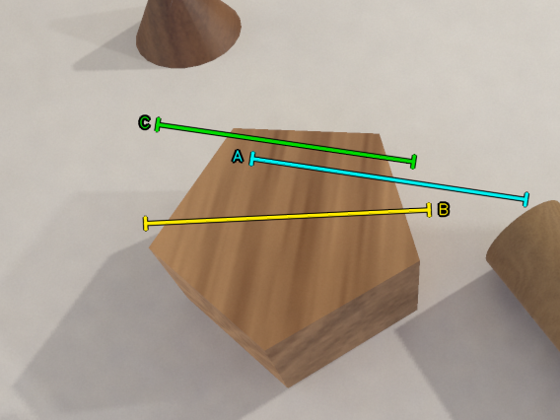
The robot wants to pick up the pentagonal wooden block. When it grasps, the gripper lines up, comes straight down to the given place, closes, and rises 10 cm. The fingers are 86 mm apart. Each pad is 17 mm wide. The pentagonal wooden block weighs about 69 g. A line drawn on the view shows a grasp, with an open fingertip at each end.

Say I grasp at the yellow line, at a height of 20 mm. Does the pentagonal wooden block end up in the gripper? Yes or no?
Yes
